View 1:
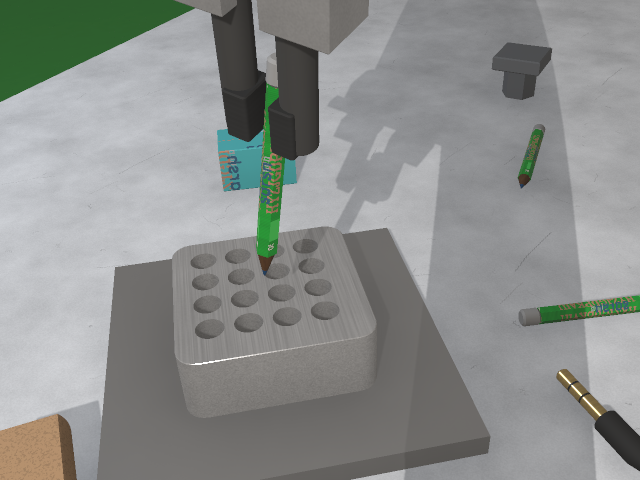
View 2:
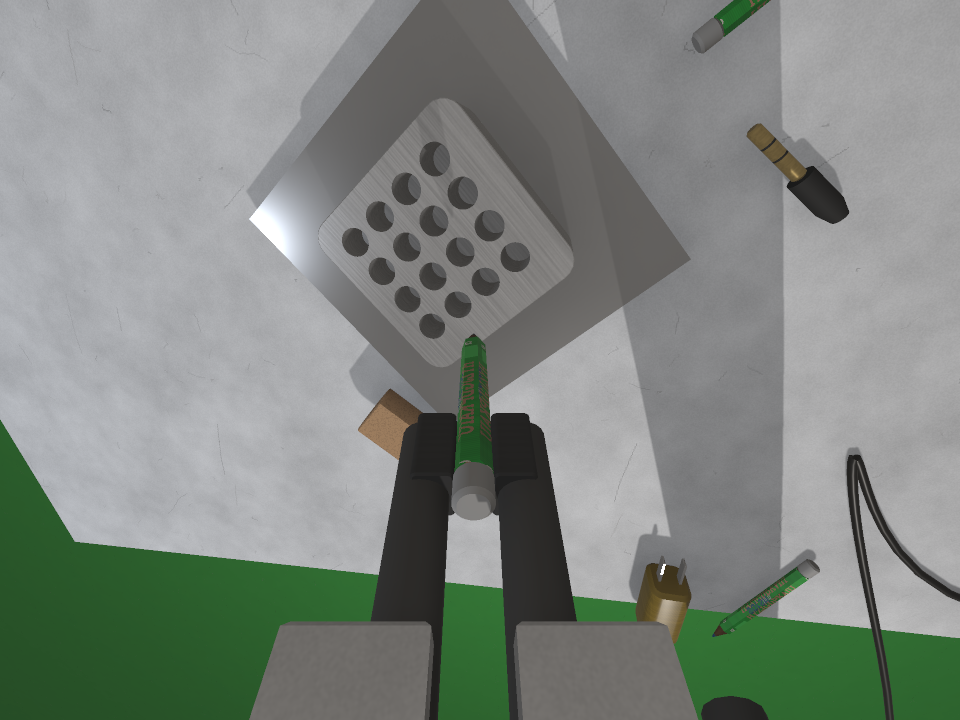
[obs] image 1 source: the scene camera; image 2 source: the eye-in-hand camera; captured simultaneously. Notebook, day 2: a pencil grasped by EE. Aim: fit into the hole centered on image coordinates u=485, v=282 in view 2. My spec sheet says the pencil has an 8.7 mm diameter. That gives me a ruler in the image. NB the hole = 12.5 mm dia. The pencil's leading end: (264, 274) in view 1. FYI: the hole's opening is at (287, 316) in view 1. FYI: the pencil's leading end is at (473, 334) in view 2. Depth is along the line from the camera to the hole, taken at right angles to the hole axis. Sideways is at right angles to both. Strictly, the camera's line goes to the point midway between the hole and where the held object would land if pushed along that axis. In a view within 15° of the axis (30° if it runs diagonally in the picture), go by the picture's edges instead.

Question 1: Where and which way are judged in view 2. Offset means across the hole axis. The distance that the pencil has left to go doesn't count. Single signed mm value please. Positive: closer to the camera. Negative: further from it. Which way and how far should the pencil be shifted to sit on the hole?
11
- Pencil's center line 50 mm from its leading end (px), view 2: (473, 399)
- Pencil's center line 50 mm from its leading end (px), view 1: (272, 168)
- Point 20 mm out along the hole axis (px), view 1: (283, 279)
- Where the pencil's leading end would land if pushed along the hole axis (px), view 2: (485, 308)
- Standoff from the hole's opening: 31 mm

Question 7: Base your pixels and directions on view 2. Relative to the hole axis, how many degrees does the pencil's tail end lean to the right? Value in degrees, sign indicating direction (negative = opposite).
8

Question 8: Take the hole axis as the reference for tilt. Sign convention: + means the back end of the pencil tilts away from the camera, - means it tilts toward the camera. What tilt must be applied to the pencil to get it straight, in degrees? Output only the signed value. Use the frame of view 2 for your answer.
+5

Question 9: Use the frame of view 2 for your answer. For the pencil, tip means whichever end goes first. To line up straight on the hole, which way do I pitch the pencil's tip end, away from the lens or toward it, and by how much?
Toward the lens, 5°
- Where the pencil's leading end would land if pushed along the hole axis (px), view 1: (271, 333)
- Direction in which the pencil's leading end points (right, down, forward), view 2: [0.00, -0.42, 0.91]

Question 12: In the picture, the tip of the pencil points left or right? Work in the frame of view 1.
left

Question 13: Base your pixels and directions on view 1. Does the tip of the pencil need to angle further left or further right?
Further right
